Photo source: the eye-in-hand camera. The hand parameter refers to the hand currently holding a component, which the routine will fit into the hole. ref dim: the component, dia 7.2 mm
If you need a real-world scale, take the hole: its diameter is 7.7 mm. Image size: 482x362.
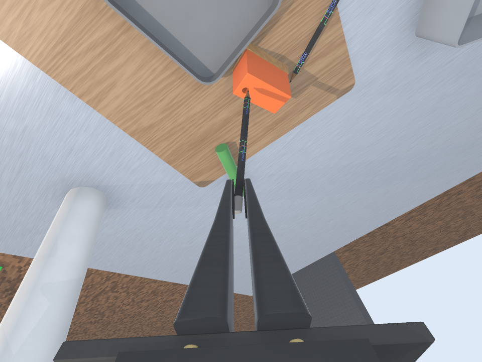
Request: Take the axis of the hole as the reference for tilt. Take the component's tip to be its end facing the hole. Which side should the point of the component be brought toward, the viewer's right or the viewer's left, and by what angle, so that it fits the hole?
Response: The viewer's left, 5°
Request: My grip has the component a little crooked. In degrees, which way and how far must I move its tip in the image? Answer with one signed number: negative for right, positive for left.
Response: 5°
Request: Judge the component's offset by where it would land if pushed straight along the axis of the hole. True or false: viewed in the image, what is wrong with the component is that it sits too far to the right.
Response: True
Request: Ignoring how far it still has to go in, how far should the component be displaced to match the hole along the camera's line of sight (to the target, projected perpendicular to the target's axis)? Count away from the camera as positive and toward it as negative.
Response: +5.7 mm
